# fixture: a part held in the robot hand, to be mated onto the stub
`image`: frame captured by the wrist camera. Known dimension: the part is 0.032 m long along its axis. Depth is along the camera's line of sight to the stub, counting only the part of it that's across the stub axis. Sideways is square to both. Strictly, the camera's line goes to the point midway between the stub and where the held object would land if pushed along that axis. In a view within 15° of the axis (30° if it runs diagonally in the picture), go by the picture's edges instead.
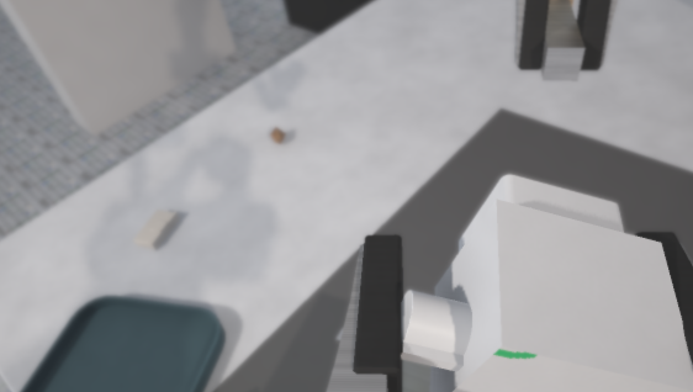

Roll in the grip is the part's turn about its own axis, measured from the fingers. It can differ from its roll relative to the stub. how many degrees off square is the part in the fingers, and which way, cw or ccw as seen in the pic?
18° cw

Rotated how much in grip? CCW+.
-18°

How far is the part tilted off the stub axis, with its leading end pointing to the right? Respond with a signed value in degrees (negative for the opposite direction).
1

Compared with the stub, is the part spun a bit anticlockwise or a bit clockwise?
clockwise

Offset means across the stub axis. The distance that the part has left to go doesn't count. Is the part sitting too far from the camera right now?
No

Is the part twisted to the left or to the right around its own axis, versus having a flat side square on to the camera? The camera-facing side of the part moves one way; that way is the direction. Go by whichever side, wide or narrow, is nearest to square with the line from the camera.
Right

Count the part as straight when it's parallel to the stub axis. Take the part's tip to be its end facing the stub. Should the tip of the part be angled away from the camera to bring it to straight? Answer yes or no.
yes

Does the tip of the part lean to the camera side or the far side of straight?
It leans to the camera side, by 9°.
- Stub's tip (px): (563,64)
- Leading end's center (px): (533,224)
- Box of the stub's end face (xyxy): [542, 48, 585, 81]
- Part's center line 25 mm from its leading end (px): (545,358)
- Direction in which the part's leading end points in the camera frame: [0.12, -0.79, 0.61]
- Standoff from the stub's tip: 69.7 mm
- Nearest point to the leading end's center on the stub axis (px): (604,244)
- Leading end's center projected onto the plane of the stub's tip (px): (516,51)
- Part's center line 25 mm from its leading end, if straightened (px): (544,343)
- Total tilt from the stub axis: 9°
